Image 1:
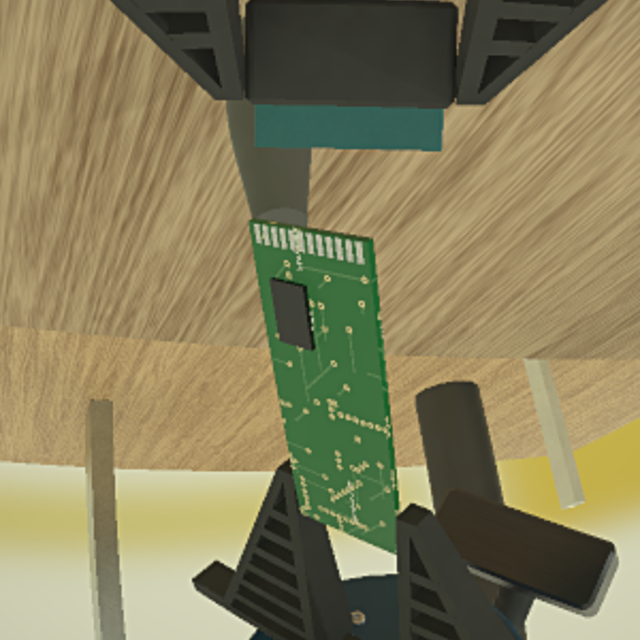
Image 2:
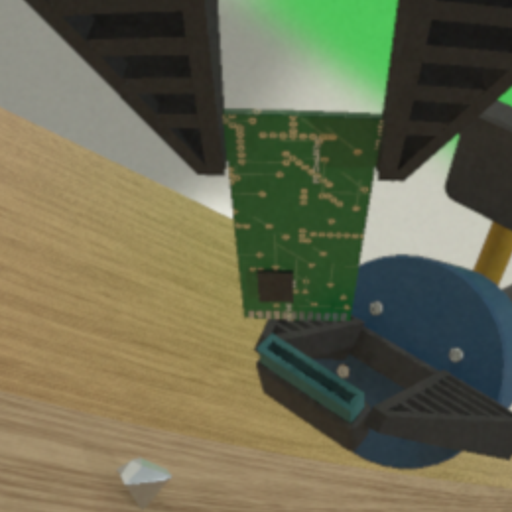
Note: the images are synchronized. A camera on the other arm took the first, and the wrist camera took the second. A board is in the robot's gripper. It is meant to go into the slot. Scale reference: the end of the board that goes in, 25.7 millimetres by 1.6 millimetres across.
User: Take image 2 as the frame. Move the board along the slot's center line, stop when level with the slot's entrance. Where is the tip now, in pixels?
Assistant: (301, 344)
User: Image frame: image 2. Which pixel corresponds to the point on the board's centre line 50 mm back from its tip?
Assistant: (301, 182)
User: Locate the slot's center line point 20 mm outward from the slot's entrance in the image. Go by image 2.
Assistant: (303, 328)
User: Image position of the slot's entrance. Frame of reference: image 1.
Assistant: (348, 144)
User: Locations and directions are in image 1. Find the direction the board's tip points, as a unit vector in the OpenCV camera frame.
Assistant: [-0.09, -0.94, -0.32]
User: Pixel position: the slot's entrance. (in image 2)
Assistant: (309, 370)
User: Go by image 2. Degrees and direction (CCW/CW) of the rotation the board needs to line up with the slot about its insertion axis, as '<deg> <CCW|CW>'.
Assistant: 37 CW
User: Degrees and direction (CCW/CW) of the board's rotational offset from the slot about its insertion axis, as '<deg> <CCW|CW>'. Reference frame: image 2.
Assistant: 37 CCW
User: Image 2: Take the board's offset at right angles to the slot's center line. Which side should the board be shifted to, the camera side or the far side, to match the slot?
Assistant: The camera side, 8 mm.
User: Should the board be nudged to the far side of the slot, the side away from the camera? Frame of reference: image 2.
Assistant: No
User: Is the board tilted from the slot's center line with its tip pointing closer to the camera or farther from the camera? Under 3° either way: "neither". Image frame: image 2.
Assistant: farther
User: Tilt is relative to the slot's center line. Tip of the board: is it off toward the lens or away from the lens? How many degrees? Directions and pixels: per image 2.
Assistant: Away from the lens, 5°
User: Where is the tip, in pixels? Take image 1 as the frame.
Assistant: (306, 228)
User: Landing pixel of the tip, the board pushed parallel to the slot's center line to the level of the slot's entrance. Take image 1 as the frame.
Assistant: (306, 150)
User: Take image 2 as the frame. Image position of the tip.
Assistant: (297, 317)
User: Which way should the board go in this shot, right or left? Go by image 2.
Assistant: It should go right.
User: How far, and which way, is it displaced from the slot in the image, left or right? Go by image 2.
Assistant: 1 mm left
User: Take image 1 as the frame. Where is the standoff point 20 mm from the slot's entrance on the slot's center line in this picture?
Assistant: (346, 258)
